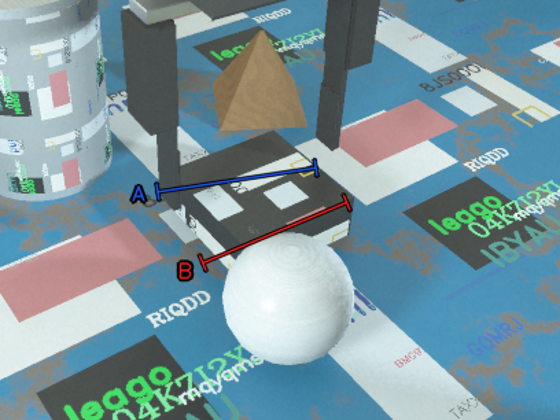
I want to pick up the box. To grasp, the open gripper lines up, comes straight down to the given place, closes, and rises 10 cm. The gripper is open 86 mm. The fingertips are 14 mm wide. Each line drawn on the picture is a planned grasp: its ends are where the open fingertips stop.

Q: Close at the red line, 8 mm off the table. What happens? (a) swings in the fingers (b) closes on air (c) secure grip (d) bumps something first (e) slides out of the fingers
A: c
